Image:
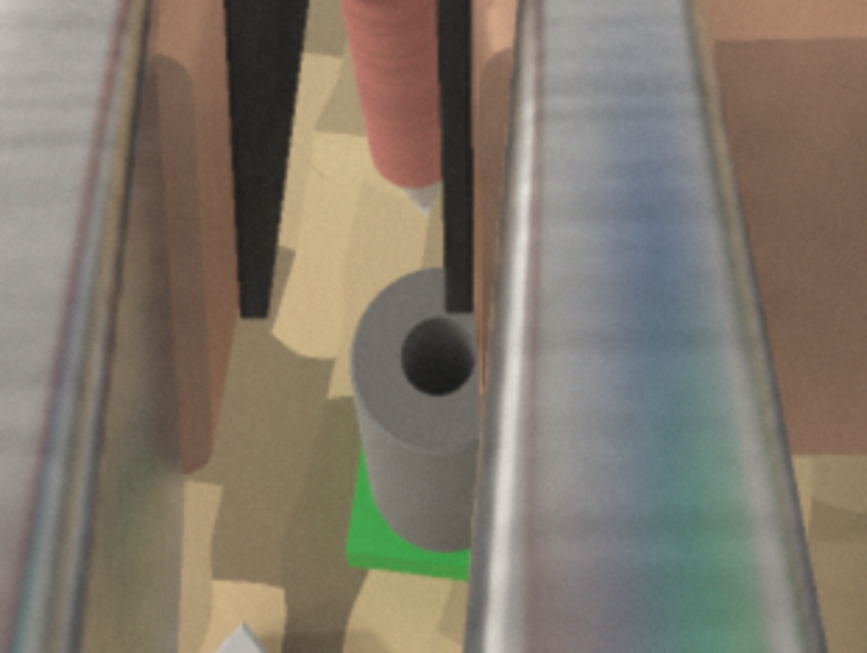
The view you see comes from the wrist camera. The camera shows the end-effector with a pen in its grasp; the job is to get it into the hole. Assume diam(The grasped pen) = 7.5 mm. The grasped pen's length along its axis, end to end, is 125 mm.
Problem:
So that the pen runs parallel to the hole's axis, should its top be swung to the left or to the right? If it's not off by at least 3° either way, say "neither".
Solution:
neither

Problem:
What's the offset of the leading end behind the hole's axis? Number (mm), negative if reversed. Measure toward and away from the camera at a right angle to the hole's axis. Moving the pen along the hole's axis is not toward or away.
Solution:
-2.8

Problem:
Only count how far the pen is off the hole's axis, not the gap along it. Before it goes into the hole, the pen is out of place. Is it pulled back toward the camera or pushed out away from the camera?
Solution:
Pulled back
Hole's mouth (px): (438, 356)
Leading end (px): (425, 210)
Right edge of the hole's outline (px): (475, 352)
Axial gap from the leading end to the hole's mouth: 41.1 mm
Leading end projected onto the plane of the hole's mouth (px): (438, 383)
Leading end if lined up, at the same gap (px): (425, 179)
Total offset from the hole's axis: 2.8 mm
